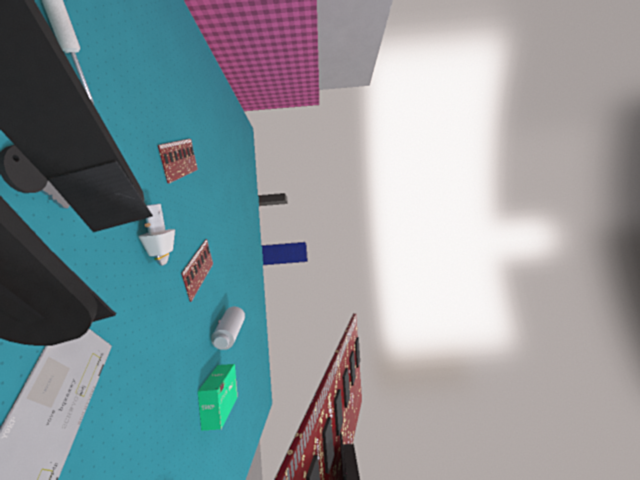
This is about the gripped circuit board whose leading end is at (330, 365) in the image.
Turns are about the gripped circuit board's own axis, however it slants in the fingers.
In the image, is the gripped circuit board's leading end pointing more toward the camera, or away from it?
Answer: toward

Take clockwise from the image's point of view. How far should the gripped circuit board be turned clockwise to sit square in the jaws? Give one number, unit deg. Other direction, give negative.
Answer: -15

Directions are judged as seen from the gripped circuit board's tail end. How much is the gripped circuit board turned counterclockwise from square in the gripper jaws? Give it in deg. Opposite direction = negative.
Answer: 15

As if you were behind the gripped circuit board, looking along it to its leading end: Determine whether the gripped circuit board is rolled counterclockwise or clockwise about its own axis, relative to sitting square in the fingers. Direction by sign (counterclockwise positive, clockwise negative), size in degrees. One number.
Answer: 15

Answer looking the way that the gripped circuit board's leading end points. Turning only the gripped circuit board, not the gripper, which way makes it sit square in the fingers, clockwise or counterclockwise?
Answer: clockwise
